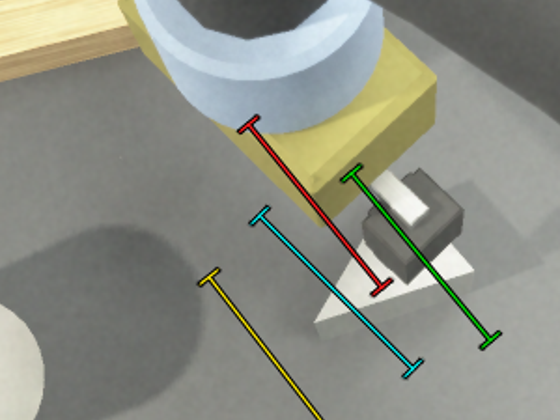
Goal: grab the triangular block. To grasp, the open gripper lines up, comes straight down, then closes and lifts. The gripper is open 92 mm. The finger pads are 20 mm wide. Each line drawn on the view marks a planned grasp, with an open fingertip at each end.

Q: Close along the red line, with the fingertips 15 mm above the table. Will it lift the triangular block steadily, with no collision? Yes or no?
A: No
